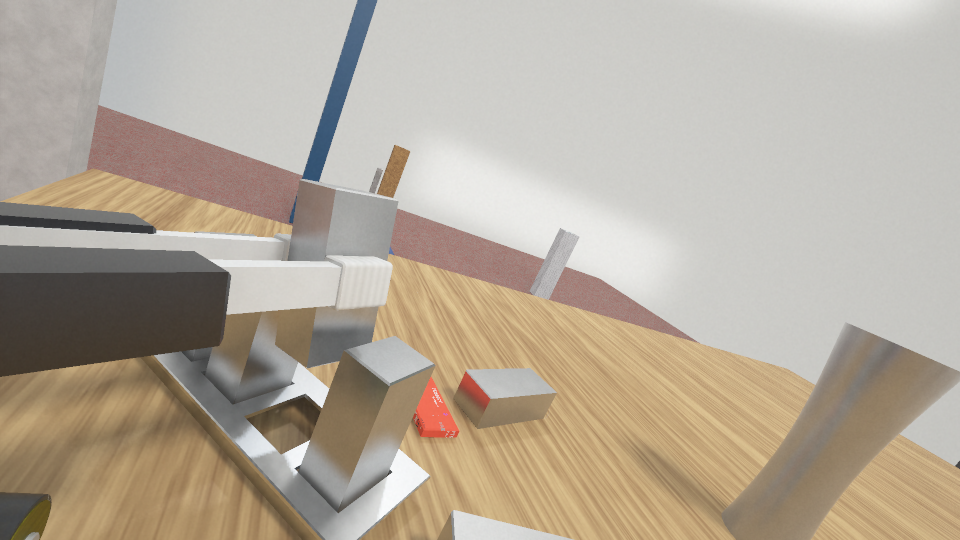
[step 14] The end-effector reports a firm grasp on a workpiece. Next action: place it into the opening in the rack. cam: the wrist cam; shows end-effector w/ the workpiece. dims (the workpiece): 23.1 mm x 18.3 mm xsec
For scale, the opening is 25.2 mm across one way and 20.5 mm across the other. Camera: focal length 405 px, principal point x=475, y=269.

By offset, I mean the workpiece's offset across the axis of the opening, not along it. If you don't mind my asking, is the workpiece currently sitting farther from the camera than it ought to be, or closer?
closer
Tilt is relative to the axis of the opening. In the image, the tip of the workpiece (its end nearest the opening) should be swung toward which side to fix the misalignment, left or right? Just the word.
left
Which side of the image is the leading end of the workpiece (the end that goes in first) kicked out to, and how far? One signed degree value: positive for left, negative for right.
-9°
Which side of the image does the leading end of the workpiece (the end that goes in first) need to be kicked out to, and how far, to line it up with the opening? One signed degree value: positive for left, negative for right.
9°
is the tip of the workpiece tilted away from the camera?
no
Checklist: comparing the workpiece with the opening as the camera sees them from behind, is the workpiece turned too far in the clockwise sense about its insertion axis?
Yes
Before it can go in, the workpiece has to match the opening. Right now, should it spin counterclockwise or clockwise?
counterclockwise
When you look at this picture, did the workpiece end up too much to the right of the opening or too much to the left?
right
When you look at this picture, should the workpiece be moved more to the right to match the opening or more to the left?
left
